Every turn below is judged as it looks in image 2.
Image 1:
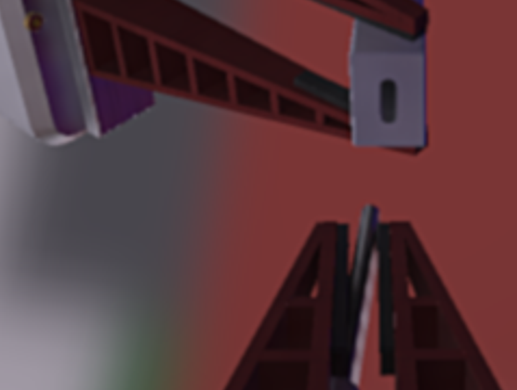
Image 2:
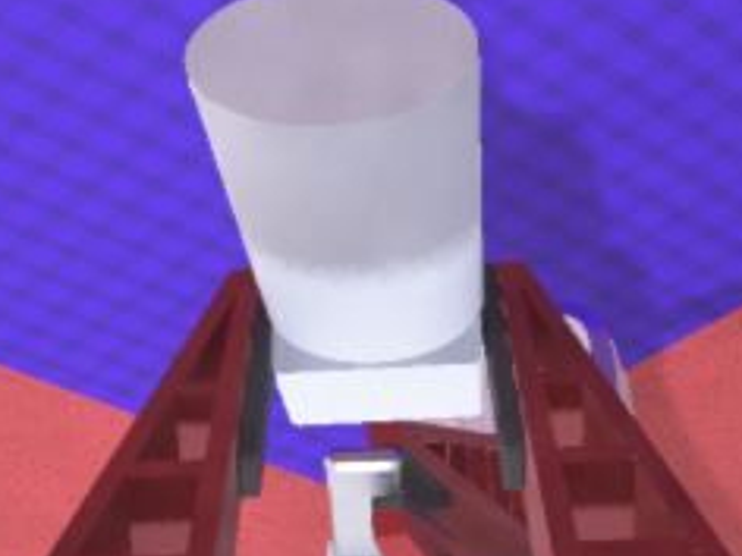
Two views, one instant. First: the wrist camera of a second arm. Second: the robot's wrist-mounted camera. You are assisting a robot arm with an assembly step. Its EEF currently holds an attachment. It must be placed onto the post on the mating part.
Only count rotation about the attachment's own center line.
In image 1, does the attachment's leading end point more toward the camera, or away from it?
Toward

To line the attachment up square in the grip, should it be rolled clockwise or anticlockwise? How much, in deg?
Clockwise, 0.1 degrees
